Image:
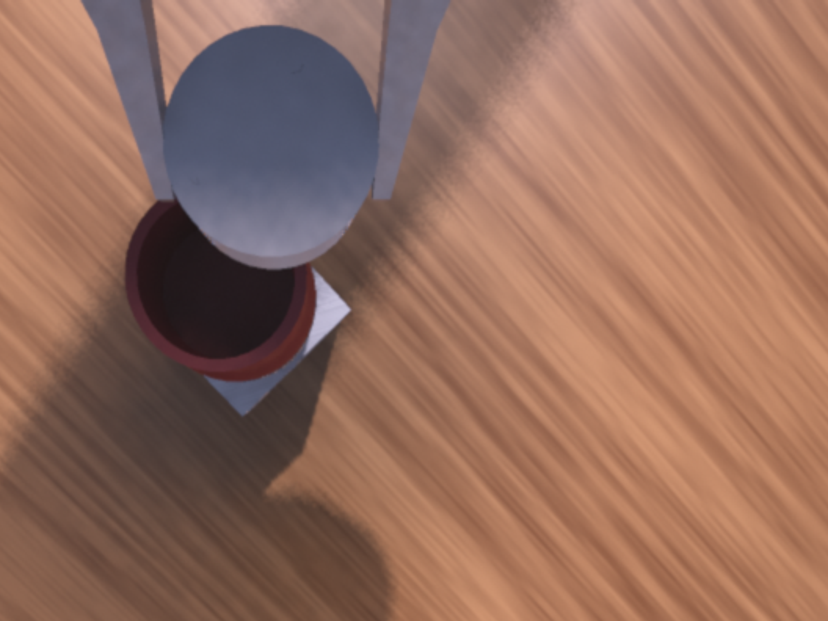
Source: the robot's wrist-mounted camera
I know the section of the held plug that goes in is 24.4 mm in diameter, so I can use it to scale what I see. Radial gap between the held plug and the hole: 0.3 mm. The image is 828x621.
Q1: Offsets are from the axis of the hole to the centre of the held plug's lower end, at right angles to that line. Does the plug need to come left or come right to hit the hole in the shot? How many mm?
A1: Left, 9.7 mm

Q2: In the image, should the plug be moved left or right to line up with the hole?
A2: Left

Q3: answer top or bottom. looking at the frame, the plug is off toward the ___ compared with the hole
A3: top

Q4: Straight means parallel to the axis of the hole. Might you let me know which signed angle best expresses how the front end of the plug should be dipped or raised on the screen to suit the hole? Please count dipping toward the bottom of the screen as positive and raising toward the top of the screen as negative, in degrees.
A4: -3°

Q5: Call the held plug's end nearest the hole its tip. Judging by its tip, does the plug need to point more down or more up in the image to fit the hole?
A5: up

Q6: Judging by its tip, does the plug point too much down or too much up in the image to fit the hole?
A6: down
